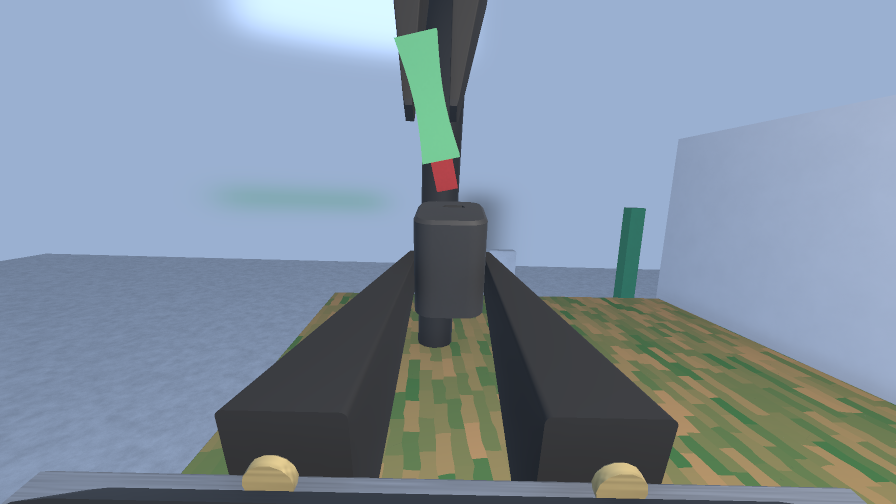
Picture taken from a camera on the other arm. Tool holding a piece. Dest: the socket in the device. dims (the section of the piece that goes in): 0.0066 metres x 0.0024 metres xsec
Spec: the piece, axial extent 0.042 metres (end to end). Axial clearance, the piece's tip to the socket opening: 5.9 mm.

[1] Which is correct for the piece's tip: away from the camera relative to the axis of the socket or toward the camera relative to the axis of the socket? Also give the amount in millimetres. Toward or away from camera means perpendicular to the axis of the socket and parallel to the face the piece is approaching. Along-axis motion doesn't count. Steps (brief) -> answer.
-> Tip at [447, 189], socket at [453, 206]
Gap along the axis ≈ 5.9 mm
Pushed straight in, it lands at [447, 207]
Its miss has a component of 1.5 px toward the camera
Scale that way ≈ 0.69 px/mm
Offset = 1.5 / 0.69 = 2.2 mm
Answer: Toward, 2.2 mm
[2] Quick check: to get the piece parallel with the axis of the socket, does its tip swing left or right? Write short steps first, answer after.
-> Tip at [447, 189]
30 mm back along its center line: [426, 85]
If it were straight, that would be at [449, 83]
The difference has a component of 22.6 px left
At about 3.56 px/mm, that's 22.6 / 3.56 = 6.3 mm
Its tail end leans asin(6.3 / 30) = 12° that way, so its tip points right
Answer: Left
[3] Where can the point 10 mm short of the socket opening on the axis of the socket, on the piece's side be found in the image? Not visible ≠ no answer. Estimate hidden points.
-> [454, 174]
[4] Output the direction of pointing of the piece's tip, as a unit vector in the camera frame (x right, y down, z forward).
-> [0.19, 0.89, 0.41]
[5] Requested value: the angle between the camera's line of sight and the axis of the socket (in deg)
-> 77 deg
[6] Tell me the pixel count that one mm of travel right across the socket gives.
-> 3.1
